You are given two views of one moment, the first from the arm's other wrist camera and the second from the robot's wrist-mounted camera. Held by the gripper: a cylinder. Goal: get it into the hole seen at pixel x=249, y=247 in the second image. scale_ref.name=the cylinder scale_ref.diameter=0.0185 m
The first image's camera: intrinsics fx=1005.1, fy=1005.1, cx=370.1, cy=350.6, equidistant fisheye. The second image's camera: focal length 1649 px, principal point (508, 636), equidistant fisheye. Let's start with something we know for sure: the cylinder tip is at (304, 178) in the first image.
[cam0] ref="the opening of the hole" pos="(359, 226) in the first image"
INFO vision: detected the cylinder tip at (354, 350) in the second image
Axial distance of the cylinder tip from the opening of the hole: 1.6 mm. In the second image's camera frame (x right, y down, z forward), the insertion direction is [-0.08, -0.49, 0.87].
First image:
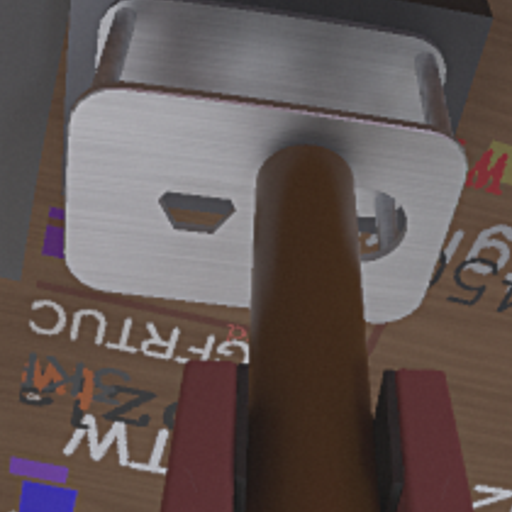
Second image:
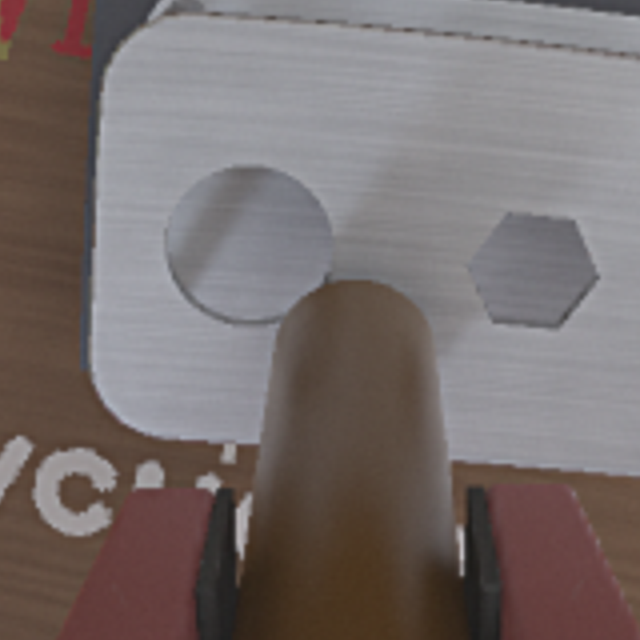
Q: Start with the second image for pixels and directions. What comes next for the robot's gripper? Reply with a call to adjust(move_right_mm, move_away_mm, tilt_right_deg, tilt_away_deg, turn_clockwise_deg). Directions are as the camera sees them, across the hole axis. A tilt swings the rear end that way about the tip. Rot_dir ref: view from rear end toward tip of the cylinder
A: adjust(-13.3, -10.5, 0, 0, 0)
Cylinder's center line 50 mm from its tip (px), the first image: (308, 375)
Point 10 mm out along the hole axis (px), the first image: (362, 259)
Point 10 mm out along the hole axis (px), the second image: (243, 272)
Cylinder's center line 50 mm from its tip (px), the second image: (352, 544)
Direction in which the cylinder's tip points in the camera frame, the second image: [-0.08, -0.49, 0.87]
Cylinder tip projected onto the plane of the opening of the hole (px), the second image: (354, 346)
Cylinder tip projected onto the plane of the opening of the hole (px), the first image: (304, 173)
